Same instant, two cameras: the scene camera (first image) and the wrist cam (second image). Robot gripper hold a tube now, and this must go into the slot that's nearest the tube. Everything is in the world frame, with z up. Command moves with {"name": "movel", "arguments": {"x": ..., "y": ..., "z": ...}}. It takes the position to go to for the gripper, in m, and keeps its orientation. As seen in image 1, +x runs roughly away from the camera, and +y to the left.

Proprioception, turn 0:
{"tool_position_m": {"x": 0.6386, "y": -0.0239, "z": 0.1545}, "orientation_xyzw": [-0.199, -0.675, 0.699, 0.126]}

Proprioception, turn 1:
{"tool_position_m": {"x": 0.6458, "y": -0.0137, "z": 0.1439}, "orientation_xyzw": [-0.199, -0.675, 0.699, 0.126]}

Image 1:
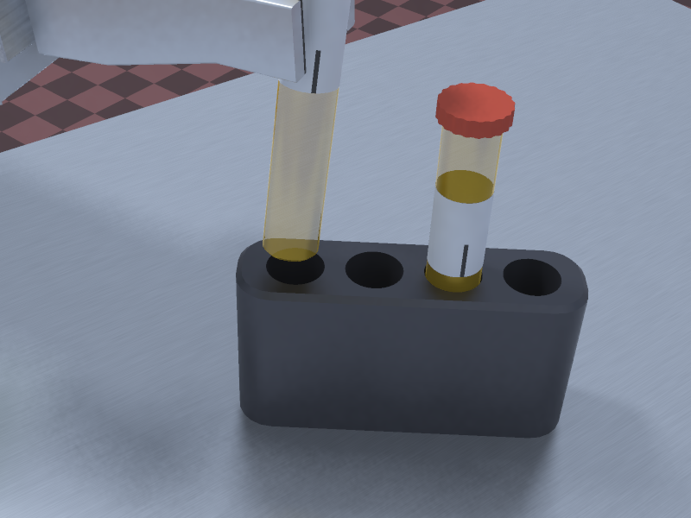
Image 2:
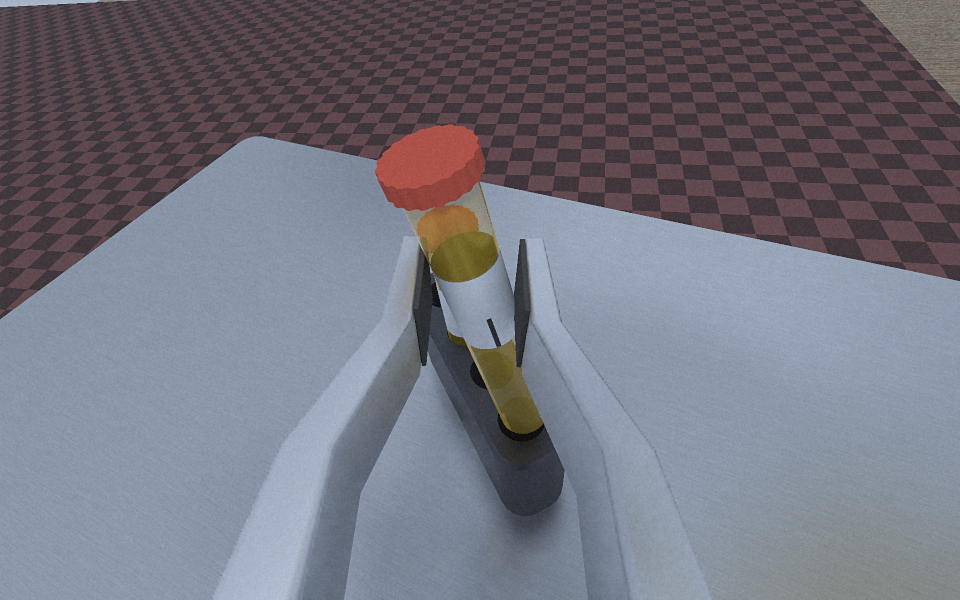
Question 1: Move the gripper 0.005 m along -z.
{"name": "movel", "arguments": {"x": 0.6458, "y": -0.0137, "z": 0.1389}}
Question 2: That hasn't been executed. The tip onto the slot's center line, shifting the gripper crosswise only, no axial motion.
{"name": "movel", "arguments": {"x": 0.6464, "y": -0.0154, "z": 0.1439}}
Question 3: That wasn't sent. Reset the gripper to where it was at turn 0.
{"name": "movel", "arguments": {"x": 0.6386, "y": -0.0239, "z": 0.1545}}
